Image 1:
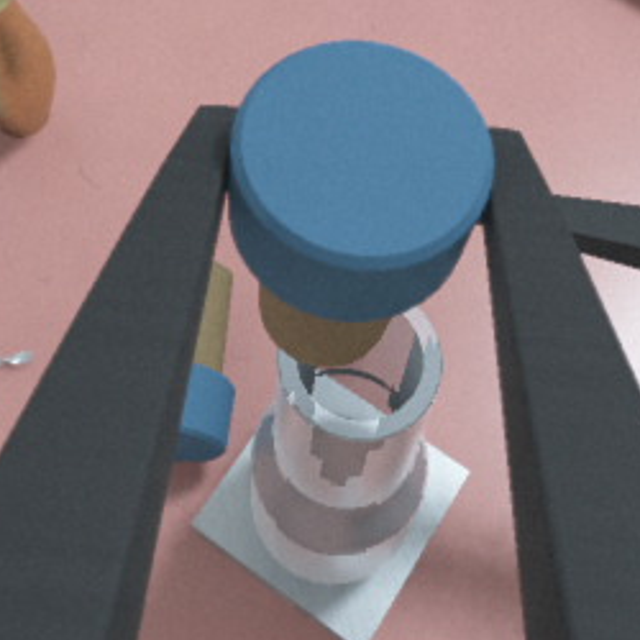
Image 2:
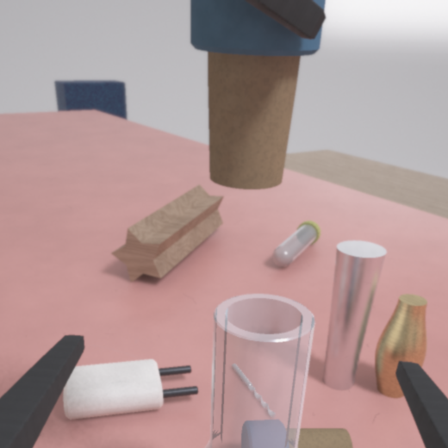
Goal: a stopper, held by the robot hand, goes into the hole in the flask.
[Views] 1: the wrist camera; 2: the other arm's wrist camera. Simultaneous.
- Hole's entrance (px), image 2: [264, 314]
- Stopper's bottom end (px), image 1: [324, 303]
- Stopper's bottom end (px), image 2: [245, 178]
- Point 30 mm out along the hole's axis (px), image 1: [375, 280]
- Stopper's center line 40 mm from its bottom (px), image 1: [361, 153]
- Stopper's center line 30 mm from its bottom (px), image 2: [255, 32]
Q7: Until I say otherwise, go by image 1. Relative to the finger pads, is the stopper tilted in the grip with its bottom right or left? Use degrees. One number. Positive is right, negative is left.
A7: -3.5
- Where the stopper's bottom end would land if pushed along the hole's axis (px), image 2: [238, 304]
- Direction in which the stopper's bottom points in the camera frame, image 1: [-0.08, 0.55, 0.83]
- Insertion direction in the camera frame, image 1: [-0.03, 0.55, 0.83]
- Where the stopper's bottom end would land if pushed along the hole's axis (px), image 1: [315, 387]
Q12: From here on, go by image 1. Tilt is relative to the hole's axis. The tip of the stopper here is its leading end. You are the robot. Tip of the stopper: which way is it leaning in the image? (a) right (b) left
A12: b
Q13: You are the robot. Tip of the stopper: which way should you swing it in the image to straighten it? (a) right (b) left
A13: a
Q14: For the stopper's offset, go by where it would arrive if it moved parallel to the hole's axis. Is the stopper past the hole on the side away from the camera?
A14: No
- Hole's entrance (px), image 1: [360, 357]
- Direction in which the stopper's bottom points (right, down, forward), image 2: [-0.04, 0.84, 0.54]
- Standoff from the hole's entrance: 33.4 mm
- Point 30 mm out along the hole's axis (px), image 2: [273, 200]
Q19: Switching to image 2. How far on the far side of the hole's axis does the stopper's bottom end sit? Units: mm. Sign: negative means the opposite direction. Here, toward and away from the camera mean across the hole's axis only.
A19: 5.3
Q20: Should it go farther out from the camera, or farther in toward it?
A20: Farther in toward the camera, 5.3 mm.
